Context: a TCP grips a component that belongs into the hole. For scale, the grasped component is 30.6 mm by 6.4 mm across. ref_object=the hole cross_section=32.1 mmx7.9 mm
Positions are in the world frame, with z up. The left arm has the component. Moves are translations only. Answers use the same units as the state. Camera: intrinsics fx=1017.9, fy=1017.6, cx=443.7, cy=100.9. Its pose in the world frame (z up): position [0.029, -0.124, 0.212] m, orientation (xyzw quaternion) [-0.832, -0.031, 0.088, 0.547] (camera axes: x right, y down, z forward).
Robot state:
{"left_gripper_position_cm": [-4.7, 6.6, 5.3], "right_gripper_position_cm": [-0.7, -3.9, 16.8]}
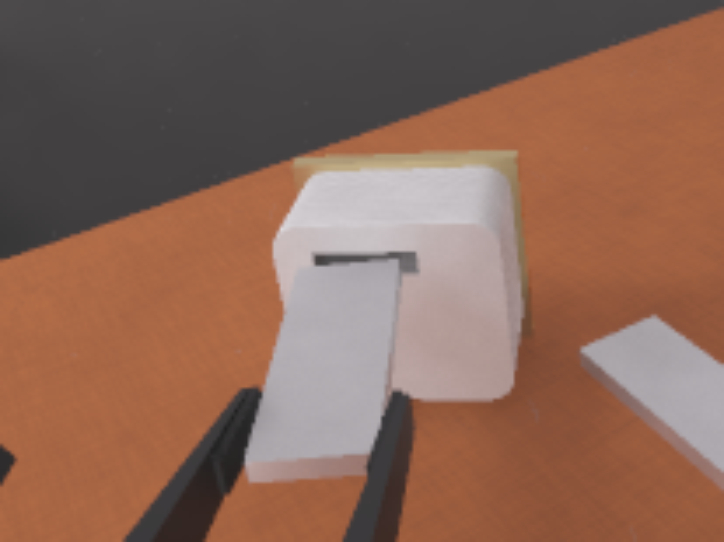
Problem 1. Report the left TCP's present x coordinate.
-4.7
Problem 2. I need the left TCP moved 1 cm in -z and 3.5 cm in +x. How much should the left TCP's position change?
[3.5, 0.0, -1.0]
